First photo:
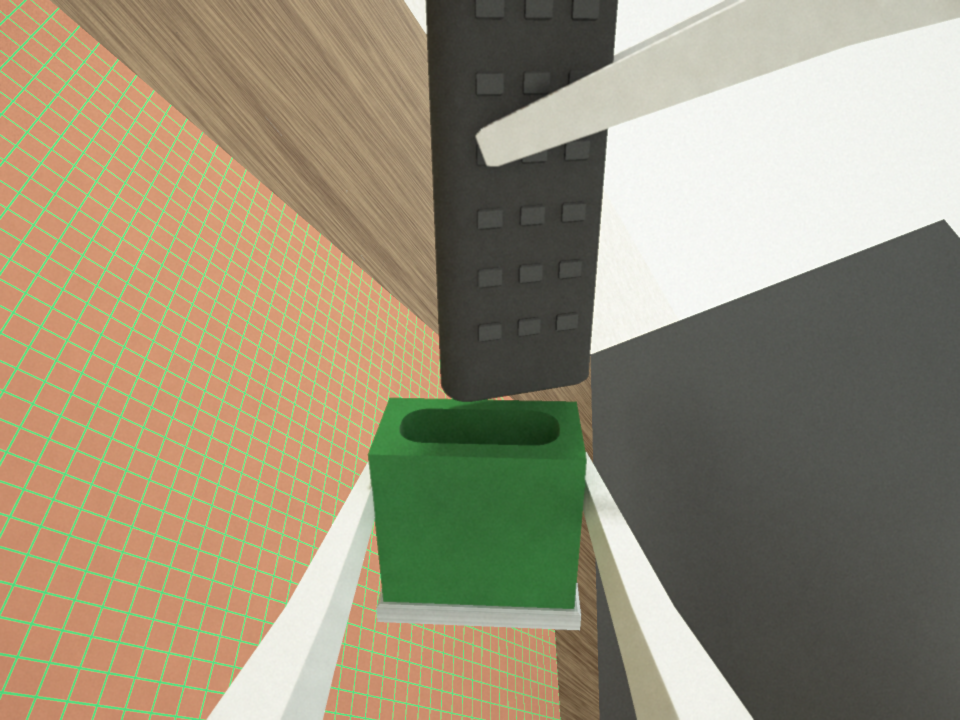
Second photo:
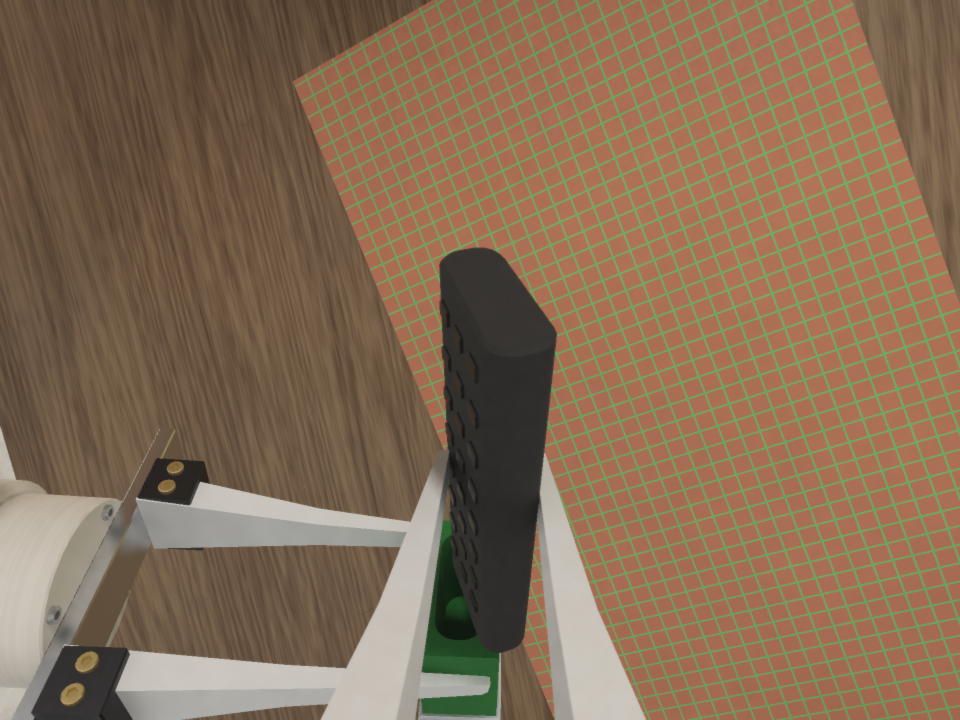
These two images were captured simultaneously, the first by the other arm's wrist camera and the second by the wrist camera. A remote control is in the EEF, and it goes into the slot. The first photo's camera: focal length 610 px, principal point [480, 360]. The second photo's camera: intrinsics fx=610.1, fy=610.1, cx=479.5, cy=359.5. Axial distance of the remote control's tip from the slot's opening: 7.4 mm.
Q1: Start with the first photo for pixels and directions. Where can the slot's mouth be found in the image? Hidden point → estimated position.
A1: [479, 426]
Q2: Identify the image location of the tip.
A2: [515, 381]
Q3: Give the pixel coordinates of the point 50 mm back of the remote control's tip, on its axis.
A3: [520, 163]
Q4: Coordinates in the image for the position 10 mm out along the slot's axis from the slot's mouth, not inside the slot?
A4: [479, 388]
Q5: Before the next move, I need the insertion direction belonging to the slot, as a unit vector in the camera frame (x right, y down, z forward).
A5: [0.01, 0.90, 0.44]
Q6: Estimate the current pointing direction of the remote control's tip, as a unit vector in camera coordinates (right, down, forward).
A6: [0.01, 0.90, 0.44]
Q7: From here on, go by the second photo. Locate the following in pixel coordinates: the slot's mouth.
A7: [461, 582]
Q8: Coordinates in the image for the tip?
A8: [487, 595]
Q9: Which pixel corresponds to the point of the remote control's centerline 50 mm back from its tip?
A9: [489, 493]
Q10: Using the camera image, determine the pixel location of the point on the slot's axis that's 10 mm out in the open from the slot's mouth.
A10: [460, 565]
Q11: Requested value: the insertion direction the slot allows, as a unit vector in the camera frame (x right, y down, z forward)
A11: [0.00, 0.76, 0.65]
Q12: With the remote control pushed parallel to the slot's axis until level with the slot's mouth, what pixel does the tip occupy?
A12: [486, 607]
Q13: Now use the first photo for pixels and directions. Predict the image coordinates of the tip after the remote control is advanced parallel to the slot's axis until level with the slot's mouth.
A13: [515, 408]
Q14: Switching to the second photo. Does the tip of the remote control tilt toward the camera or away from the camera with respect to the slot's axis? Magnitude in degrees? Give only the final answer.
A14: 0°
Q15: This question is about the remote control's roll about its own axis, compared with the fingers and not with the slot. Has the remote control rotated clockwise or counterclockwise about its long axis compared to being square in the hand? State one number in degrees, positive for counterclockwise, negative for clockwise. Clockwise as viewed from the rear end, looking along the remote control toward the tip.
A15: 21
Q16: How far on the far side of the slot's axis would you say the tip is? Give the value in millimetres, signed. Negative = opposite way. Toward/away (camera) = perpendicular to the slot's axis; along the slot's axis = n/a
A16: -8.6
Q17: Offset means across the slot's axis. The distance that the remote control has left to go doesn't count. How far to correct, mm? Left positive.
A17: 8.0 mm
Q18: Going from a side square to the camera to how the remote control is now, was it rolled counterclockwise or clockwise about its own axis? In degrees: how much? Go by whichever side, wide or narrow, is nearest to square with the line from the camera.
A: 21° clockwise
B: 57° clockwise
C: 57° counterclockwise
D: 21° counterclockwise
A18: D
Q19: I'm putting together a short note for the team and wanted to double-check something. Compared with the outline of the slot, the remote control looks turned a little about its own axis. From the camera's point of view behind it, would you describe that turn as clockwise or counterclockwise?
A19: Counterclockwise
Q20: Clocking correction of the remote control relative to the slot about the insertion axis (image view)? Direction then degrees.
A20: CW 21 deg
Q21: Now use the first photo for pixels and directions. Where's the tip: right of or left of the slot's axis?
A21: Right
